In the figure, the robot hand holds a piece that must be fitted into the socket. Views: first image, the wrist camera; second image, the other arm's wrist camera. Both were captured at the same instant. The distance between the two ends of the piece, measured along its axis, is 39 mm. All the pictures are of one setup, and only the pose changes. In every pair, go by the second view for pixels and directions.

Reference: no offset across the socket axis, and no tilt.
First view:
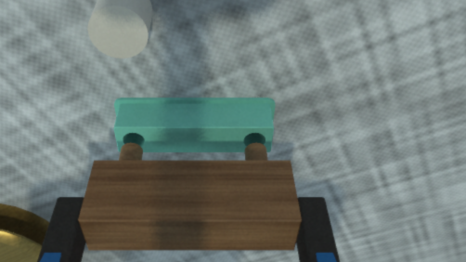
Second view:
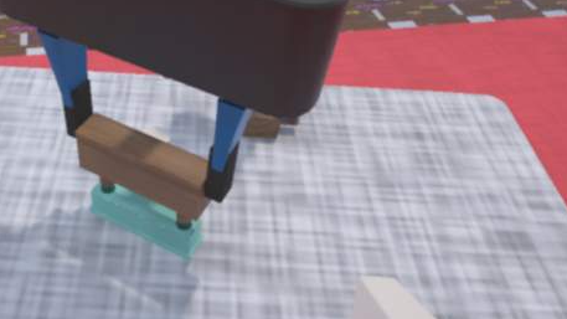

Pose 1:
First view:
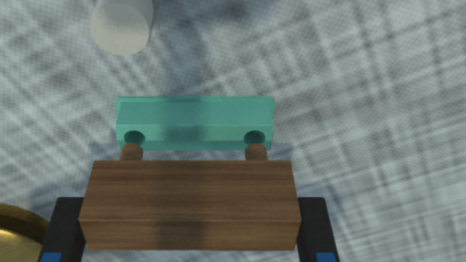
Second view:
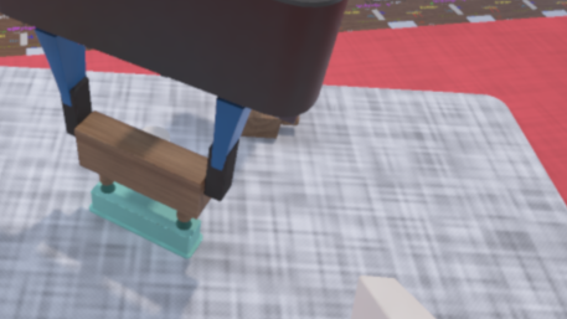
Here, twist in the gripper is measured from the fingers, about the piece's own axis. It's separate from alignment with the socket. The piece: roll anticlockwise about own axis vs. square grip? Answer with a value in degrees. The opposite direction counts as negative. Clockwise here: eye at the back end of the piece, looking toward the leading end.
0
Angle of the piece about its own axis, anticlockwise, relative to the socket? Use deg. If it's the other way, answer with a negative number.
0
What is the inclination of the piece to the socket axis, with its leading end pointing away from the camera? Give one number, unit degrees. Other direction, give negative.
0
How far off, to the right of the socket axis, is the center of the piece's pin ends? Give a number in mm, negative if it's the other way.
0.0
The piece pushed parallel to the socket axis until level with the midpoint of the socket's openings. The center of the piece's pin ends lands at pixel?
(144, 205)
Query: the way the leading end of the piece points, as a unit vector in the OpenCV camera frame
[-0.03, 0.68, 0.74]

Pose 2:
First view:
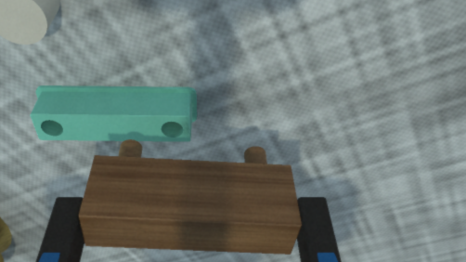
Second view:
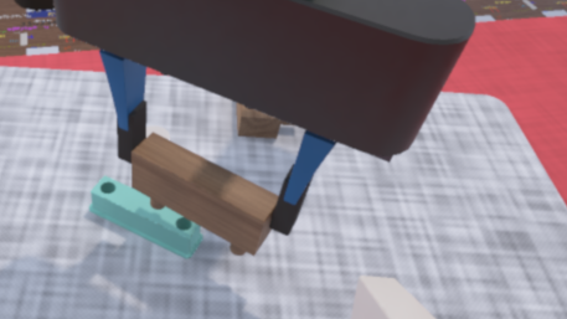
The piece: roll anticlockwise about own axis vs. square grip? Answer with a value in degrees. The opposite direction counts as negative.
-4
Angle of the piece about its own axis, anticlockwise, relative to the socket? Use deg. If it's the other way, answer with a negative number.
-4
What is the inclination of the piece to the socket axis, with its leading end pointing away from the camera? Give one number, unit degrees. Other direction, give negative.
0
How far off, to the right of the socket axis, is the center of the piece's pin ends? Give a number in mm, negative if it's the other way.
27.6
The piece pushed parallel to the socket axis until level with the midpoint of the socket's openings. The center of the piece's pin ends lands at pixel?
(195, 235)
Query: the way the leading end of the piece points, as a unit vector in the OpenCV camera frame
[-0.06, 0.68, 0.73]

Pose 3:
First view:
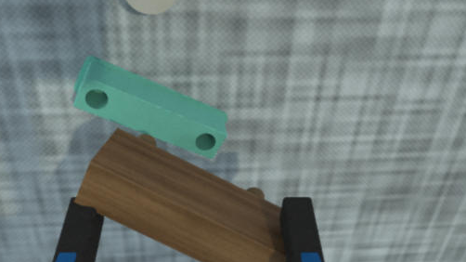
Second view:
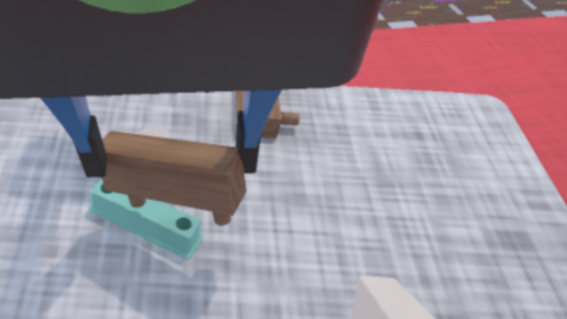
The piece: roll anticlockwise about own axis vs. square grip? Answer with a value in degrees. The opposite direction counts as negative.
-25
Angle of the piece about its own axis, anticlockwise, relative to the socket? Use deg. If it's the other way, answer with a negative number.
3
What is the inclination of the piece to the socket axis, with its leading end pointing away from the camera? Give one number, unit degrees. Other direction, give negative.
-9
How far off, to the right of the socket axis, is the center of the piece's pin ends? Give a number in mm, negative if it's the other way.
17.7
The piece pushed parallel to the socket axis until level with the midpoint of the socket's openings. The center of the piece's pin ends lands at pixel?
(177, 228)
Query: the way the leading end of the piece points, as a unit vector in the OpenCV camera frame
[0.19, 0.77, 0.61]

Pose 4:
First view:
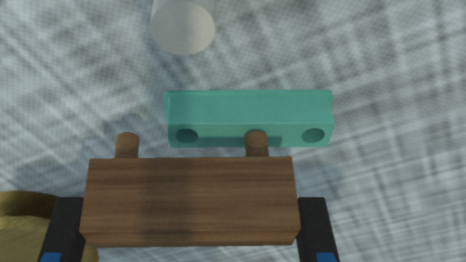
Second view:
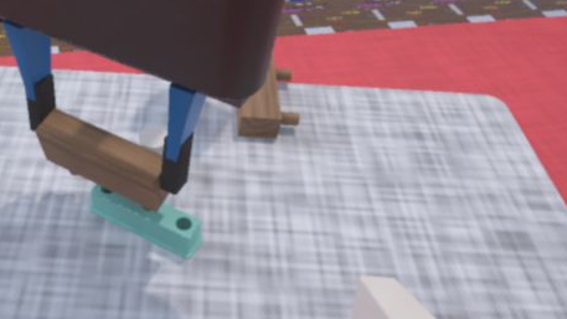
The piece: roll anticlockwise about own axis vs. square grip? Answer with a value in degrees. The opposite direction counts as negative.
0
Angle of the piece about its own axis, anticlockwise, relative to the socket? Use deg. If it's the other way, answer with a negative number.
0
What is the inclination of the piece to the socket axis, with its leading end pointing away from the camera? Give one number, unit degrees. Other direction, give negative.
9
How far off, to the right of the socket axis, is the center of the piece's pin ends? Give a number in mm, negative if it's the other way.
-17.4
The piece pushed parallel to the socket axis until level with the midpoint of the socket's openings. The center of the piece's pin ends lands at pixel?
(112, 188)
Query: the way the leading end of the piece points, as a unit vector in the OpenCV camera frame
[0.04, 0.56, 0.83]
